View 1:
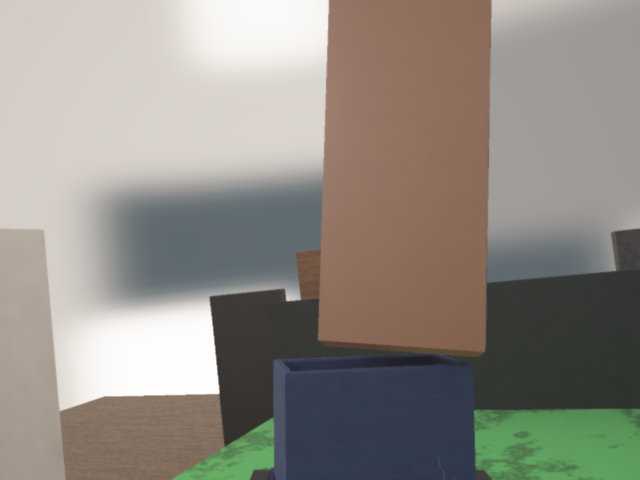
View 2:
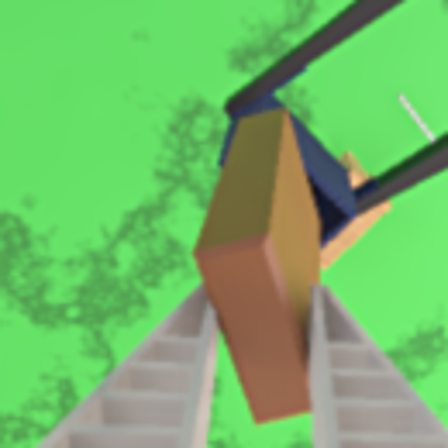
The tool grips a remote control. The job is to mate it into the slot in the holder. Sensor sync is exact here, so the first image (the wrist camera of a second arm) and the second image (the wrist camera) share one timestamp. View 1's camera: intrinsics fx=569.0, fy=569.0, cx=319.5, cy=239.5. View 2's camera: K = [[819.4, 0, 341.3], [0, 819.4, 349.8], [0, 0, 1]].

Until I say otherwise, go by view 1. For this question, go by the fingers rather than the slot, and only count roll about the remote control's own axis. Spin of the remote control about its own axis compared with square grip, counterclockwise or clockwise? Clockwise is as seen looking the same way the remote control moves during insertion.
counterclockwise
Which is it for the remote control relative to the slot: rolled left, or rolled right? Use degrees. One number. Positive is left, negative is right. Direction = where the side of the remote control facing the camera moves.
28.8
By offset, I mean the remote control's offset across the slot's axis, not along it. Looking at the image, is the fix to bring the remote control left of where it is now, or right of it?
The fix is to bring it left.
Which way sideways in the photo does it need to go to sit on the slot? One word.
left
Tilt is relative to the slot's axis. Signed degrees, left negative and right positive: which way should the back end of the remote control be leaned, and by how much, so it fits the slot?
-2.6°
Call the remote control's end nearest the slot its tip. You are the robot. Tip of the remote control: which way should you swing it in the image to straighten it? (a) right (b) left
a
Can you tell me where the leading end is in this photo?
[402, 348]
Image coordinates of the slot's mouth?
[369, 361]
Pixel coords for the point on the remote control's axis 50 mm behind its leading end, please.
[407, 135]
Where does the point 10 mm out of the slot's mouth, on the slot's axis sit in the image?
[368, 319]
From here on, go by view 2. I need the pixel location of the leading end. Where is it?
[281, 171]
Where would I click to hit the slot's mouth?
[288, 191]
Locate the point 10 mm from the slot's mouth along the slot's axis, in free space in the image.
[288, 202]
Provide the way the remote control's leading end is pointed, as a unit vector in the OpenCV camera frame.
[-0.03, -0.46, 0.89]
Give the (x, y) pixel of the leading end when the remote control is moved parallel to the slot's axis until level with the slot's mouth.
[281, 167]
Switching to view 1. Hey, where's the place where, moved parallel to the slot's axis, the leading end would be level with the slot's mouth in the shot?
[402, 362]
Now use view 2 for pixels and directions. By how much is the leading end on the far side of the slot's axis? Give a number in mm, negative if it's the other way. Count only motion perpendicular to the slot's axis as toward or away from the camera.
-8
